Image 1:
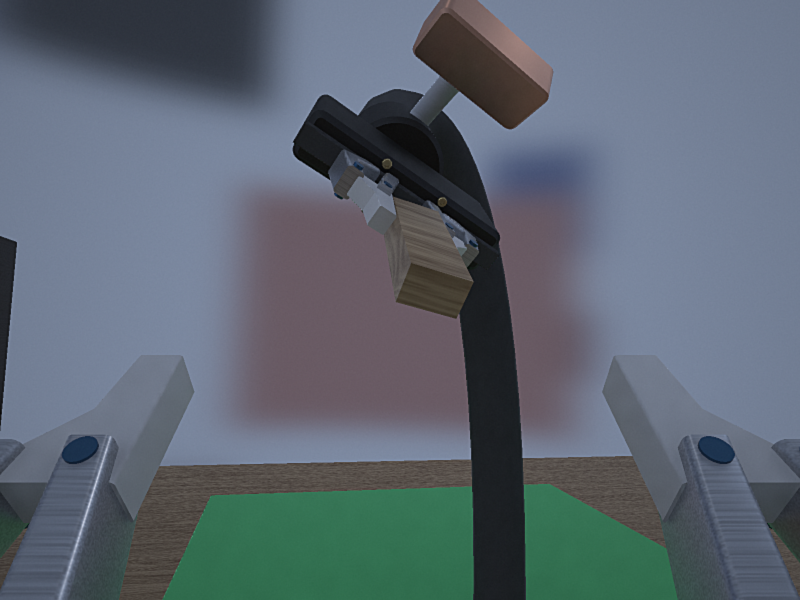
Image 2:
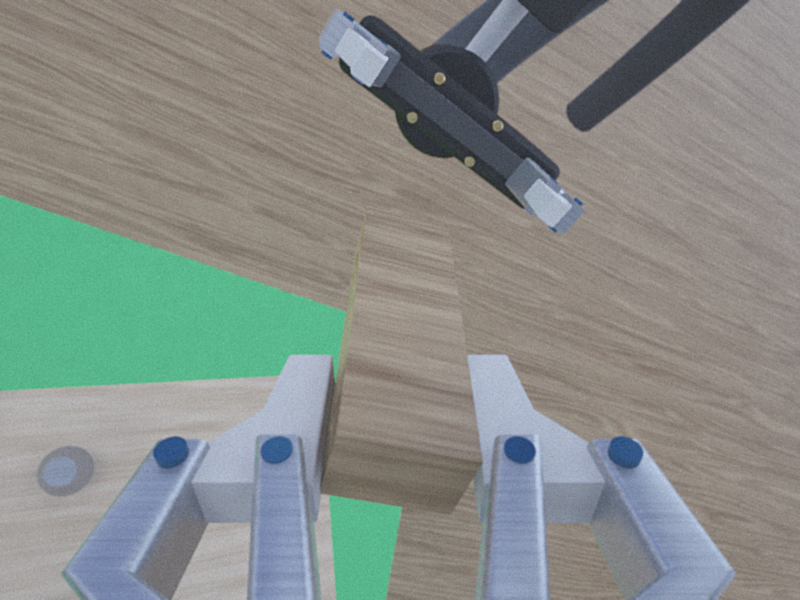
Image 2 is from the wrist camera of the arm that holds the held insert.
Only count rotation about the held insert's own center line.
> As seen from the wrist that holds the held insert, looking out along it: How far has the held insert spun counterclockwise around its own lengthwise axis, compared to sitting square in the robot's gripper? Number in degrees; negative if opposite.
-15.5

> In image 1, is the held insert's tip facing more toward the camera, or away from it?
toward

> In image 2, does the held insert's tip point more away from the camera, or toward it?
away

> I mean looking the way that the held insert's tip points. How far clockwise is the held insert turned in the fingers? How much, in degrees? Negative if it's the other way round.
15.5
